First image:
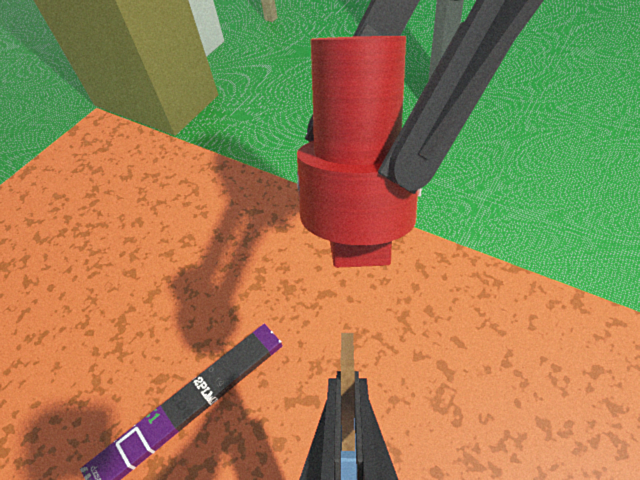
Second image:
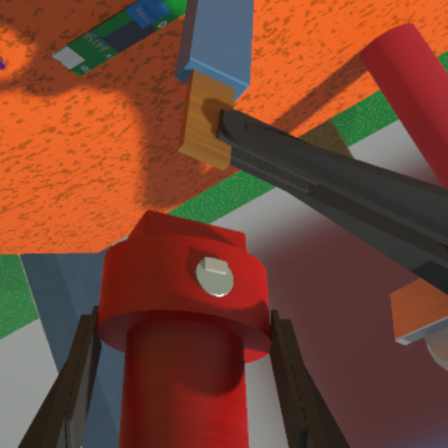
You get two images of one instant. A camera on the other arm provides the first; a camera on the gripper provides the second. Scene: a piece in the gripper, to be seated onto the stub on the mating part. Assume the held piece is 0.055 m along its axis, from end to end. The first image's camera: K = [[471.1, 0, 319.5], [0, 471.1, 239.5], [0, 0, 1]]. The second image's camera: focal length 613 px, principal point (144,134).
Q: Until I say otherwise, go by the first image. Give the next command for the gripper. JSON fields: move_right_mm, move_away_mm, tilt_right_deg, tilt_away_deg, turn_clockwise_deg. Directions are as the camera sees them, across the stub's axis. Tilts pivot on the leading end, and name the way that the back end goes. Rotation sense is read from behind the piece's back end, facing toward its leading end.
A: {"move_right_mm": -3.1, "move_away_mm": -4.2, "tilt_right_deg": 0, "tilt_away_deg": 6, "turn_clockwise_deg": 5}
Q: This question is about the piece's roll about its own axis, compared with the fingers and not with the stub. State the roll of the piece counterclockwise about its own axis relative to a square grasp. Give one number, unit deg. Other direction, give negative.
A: -23
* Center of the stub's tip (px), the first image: (347,345)
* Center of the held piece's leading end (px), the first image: (356,245)
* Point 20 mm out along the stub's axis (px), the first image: (346,284)
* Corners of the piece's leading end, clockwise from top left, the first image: (327,228), (376,226), (391,265), (333,268)
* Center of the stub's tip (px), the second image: (203,157)
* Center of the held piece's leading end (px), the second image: (185,235)
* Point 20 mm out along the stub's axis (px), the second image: (197,212)
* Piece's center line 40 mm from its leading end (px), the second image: (184,397)
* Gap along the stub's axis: 30.5 mm
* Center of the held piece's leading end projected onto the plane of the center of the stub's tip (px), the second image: (196,146)
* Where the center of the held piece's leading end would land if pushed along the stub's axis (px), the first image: (357,338)
